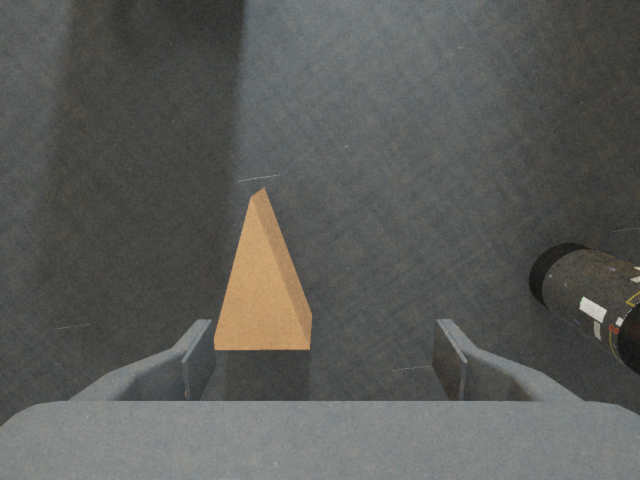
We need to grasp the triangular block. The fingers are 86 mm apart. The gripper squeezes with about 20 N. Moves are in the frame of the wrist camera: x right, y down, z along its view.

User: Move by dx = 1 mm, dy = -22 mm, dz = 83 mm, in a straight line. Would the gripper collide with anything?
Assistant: Yes.

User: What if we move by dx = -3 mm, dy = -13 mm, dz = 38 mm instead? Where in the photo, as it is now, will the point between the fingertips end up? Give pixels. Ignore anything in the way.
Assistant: (317, 295)

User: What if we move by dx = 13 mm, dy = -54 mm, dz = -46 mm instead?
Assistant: (374, 188)
